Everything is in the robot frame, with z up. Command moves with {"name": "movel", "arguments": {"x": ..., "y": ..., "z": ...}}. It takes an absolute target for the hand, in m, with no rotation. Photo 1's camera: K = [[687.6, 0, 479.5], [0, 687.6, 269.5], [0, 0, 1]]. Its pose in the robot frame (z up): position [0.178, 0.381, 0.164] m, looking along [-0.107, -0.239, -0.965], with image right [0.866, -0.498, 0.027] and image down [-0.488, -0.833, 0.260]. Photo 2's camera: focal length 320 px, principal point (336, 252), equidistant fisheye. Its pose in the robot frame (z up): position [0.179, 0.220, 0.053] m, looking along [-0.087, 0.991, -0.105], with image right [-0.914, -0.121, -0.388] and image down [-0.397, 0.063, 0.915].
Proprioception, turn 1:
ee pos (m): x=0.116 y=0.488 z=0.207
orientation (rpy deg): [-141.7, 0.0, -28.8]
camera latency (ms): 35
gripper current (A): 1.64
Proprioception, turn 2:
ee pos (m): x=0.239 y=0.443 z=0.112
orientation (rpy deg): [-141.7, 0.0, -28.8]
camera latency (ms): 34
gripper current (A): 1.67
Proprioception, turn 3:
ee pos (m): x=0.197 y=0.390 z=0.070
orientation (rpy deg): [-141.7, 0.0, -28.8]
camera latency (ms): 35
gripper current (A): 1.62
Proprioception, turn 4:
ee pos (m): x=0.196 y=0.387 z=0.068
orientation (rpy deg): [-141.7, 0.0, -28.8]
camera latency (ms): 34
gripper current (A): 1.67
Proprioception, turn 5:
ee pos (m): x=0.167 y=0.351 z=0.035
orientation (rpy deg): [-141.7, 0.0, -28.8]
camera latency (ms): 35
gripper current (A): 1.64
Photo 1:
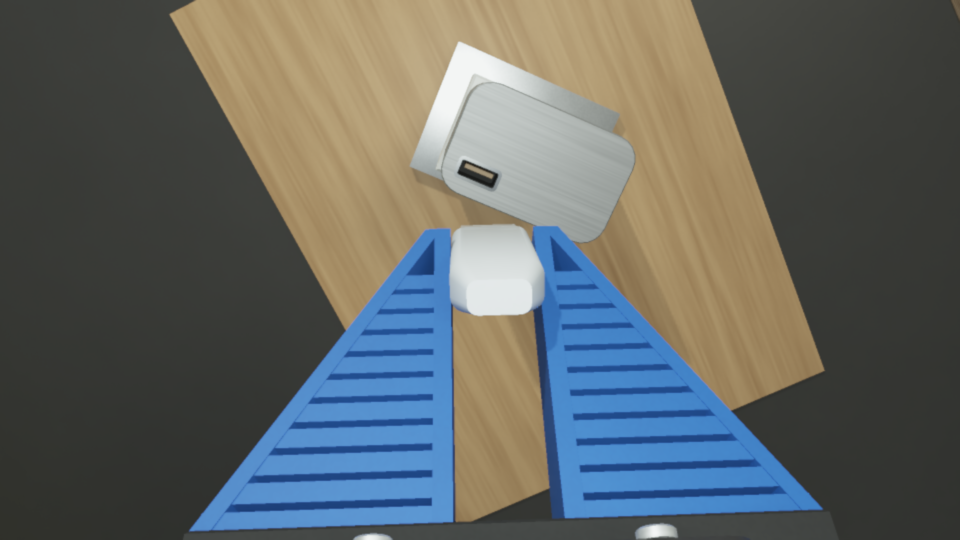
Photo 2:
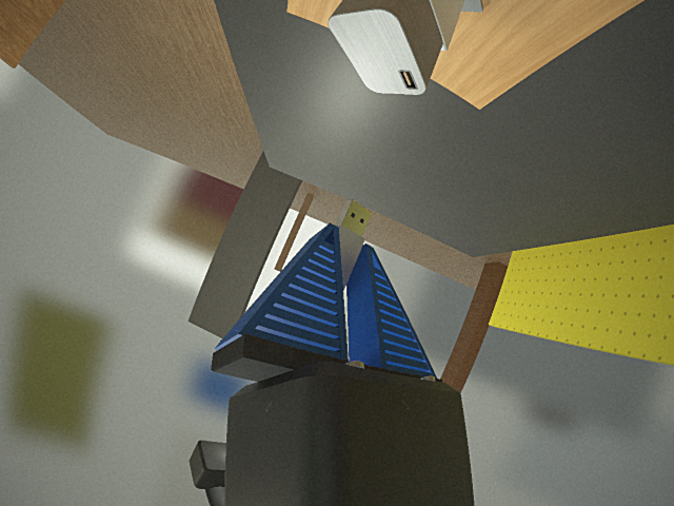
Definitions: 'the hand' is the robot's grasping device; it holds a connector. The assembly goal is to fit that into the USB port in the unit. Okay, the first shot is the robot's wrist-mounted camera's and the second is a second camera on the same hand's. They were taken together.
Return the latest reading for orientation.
[-141.7, 0.0, -28.8]
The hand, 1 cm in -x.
{"name": "movel", "arguments": {"x": 0.157, "y": 0.351, "z": 0.035}}
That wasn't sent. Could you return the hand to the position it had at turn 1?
{"name": "movel", "arguments": {"x": 0.116, "y": 0.488, "z": 0.207}}
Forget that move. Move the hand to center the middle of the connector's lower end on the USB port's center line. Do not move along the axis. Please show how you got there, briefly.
Now at x=0.167 y=0.351 z=0.035
Move by x=0.002 y=0.004 z=0.000
x: 0.167 + 0.002 = 0.169
y: 0.351 + 0.004 = 0.355
z: 0.035 + 0.000 = 0.035
Answer: {"name": "movel", "arguments": {"x": 0.169, "y": 0.355, "z": 0.035}}
